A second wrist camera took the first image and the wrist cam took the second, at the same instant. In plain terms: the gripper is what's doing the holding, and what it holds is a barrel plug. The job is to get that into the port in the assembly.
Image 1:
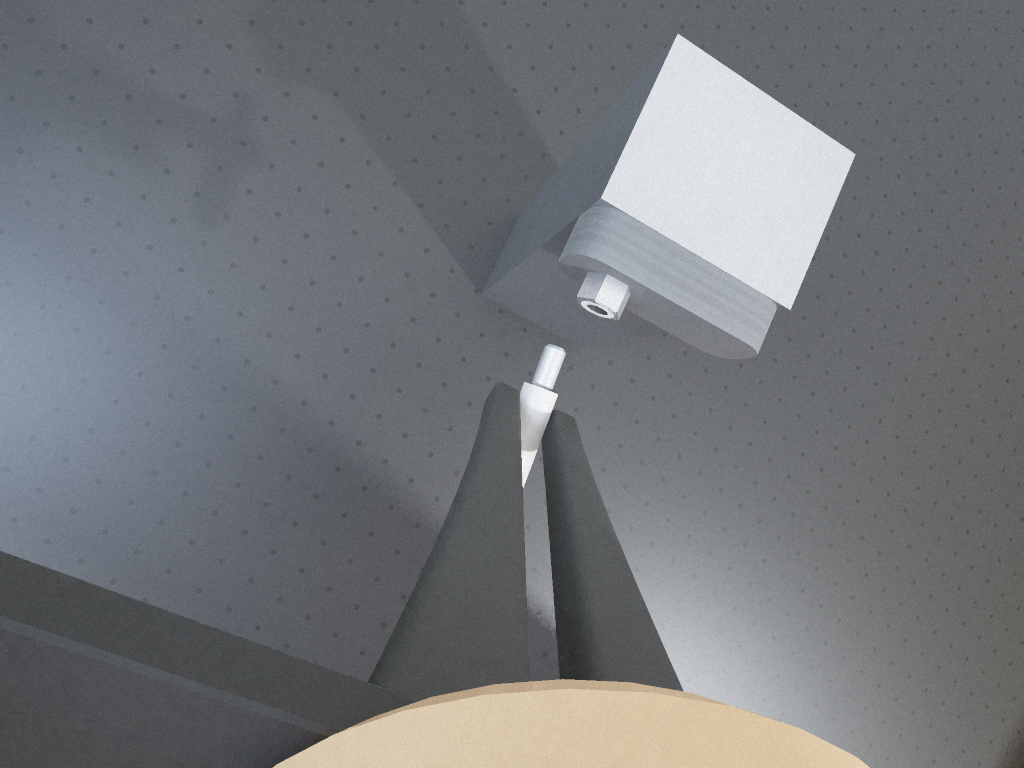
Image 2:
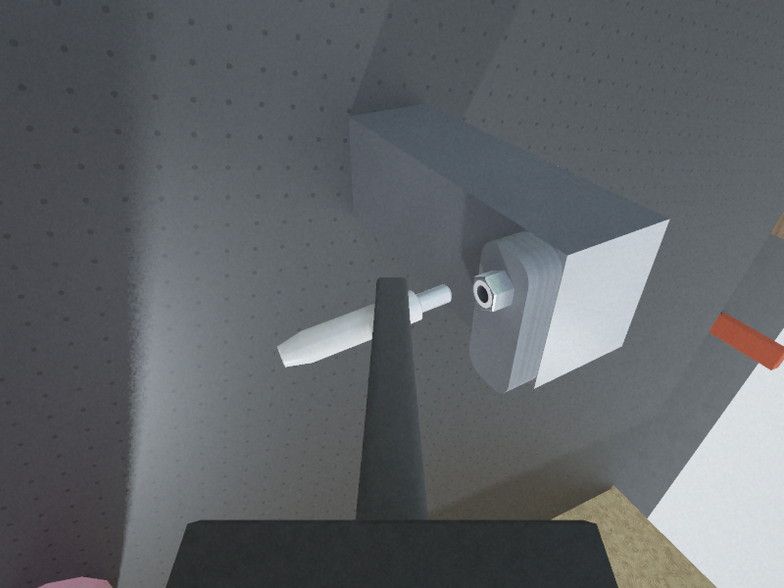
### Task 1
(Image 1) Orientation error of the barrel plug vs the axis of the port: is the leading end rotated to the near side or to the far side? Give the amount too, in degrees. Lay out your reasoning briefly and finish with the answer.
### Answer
If it were straight, the barrel plug would be seen about 79° from end-on
It's seen about 84° from end-on
Its back end leans 84 - 79 = 5° to the far side, so its leading end points to the near side
So: 5 degrees to the near side

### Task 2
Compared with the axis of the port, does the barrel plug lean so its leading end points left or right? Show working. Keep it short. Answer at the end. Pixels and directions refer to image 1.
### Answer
Leading end at (556, 346)
20 mm back along its center line: (528, 422)
If it were straight, that would be at (522, 420)
The difference has a component of 6.0 px right
At about 4.07 px/mm, that's 6.0 / 4.07 = 1.5 mm
Its back end leans asin(1.5 / 20) = 4° that way, so its leading end points left
So: Left

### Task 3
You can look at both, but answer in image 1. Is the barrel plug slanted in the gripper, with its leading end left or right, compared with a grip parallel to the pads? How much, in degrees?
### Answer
5 degrees left

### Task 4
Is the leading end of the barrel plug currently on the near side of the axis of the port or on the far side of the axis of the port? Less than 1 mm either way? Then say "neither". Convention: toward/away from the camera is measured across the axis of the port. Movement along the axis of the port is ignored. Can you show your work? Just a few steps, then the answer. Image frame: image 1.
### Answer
Image 1: leading end at (556, 346), port at (597, 309)
Image 2: leading end at (448, 292), port at (482, 294)
Let g be the gap along the axis, d the offset away from image 1's camera, and s the offset to the right in image 1
s ≈ -5.4 mm
In image 1 it looks 12.4 mm out along the axis: 0.96 g + 0.27 d = 12.4
In image 2 it looks -3.9 mm across the axis (down is positive): -0.48 d + 0.87 s = -3.9
Solving: g = 13.4 mm, d = -1.7 mm
So: Near side
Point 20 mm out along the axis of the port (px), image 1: (564, 380)
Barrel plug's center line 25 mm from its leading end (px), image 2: (370, 322)
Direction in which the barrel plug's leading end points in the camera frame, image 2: [0.90, -0.33, 0.29]
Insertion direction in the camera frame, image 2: [0.87, -0.29, 0.39]
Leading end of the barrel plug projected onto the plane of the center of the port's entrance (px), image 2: (484, 279)
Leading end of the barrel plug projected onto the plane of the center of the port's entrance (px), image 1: (578, 299)

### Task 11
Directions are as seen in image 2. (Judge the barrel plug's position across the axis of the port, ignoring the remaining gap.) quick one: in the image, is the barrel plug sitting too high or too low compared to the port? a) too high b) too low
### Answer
a

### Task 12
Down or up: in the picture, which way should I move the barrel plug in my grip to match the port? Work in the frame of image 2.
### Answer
down
